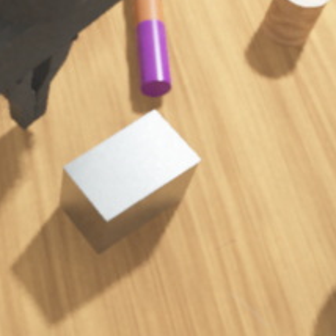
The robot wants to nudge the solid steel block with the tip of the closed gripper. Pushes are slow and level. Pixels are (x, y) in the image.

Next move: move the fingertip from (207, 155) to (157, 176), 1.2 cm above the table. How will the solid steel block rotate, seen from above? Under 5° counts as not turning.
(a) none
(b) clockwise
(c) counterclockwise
a

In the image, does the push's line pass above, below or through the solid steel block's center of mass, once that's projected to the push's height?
Through it

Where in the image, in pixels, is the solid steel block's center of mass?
(126, 183)

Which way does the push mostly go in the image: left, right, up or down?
left
